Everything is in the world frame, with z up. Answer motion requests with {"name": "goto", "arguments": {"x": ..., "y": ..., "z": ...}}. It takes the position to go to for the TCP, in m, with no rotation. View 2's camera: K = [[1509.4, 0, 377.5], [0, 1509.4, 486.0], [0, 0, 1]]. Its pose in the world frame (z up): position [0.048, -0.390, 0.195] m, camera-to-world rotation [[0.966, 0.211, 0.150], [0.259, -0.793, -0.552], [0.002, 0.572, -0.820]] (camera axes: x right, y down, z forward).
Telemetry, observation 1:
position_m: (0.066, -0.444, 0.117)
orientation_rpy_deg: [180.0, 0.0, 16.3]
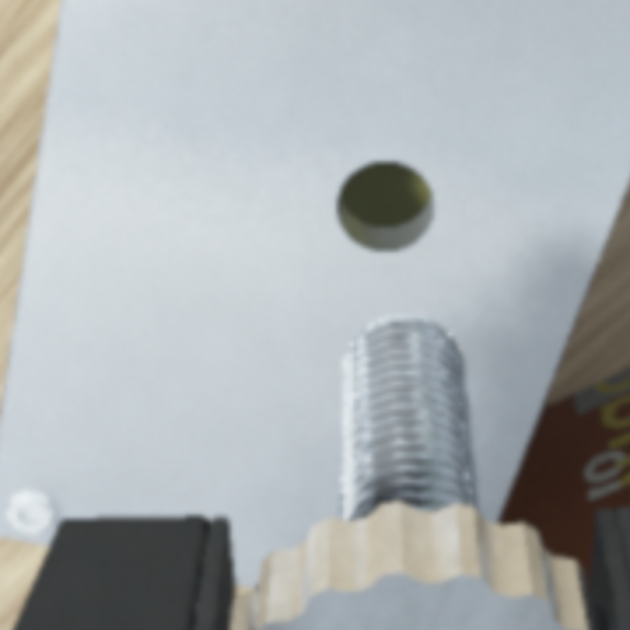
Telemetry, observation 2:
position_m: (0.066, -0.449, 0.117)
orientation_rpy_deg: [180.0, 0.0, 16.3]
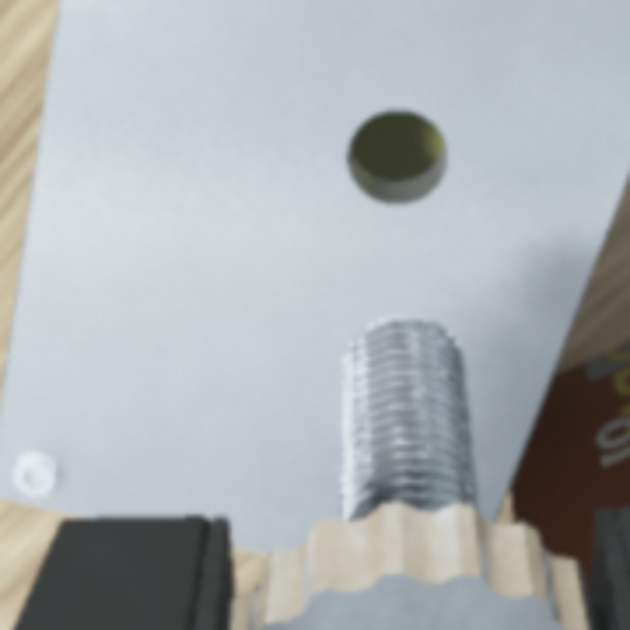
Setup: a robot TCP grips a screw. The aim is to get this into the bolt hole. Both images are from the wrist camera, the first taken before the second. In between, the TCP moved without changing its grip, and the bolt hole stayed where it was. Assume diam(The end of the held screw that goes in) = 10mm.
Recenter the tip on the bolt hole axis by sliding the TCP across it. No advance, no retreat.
{"name": "goto", "arguments": {"x": 0.066, "y": -0.449, "z": 0.117}}
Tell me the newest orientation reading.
[180.0, 0.0, 16.3]
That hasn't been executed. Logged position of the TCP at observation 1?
(0.066, -0.444, 0.117)
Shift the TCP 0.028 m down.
{"name": "goto", "arguments": {"x": 0.066, "y": -0.449, "z": 0.089}}
